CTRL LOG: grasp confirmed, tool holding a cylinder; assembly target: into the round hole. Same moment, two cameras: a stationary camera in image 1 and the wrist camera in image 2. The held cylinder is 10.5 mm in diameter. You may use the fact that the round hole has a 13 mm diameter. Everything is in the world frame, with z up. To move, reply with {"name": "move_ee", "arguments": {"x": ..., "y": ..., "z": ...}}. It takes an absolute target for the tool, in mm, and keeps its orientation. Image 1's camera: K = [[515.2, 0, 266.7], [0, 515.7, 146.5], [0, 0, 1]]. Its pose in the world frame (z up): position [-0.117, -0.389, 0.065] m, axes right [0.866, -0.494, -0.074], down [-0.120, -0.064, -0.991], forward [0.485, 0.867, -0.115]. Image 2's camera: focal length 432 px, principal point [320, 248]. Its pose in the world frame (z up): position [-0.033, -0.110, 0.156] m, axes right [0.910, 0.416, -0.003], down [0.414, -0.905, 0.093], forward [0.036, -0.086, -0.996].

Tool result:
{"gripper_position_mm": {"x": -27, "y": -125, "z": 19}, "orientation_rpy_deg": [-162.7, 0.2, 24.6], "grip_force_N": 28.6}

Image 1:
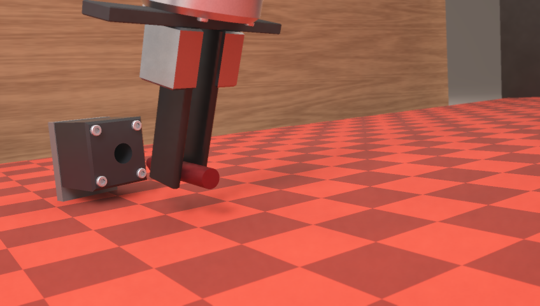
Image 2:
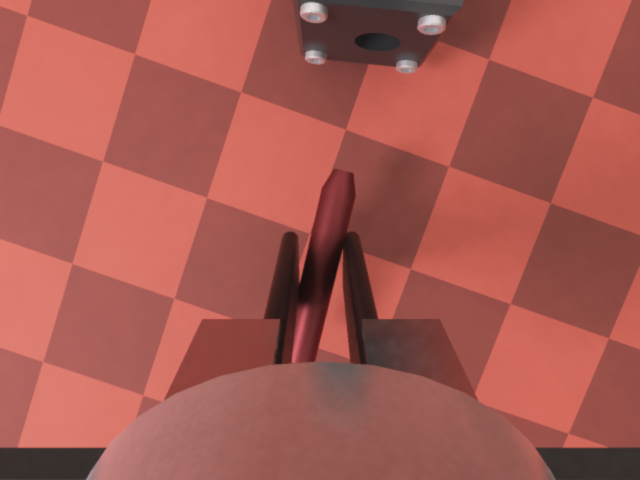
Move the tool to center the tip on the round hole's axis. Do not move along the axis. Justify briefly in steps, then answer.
Now at {"x": -27, "y": -125, "z": 19}
Move by {"x": 5, "y": 2, "z": 3}
x: -27 + 5 = -22
y: -125 + 2 = -123
z: 19 + 3 = 22
Answer: {"name": "move_ee", "arguments": {"x": -22, "y": -123, "z": 22}}

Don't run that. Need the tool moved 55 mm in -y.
{"name": "move_ee", "arguments": {"x": -27, "y": -180, "z": 19}}
